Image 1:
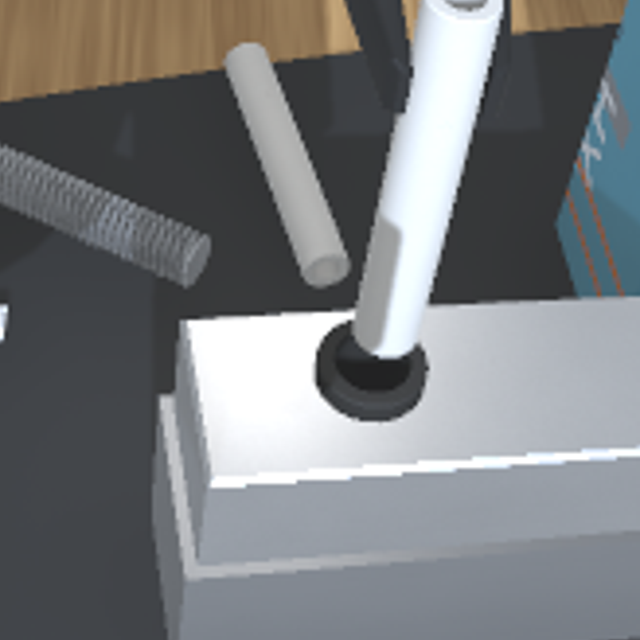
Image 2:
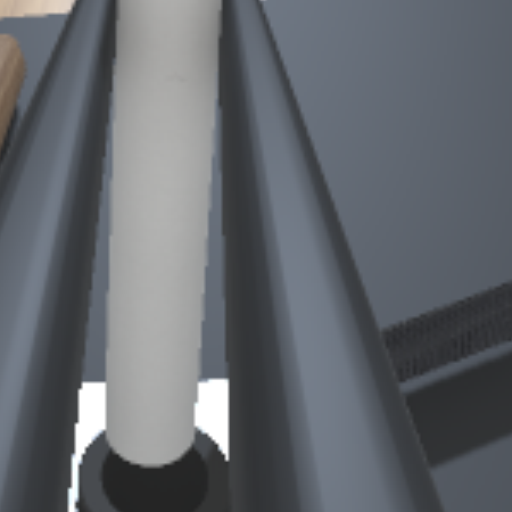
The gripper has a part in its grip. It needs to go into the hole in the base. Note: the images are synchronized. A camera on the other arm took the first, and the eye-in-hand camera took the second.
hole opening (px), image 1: [372, 360]
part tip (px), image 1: [385, 330]
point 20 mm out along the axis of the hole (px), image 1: [392, 279]
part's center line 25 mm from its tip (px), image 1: [411, 222]
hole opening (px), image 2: [155, 476]
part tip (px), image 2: [149, 426]
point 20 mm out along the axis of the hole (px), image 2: [161, 339]
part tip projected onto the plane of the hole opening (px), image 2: [147, 476]
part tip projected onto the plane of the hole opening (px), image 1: [378, 360]

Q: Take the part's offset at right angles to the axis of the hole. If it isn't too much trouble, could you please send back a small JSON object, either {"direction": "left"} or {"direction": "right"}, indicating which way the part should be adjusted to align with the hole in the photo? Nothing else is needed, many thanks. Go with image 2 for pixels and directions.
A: {"direction": "right"}

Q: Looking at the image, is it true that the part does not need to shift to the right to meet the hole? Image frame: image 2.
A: No
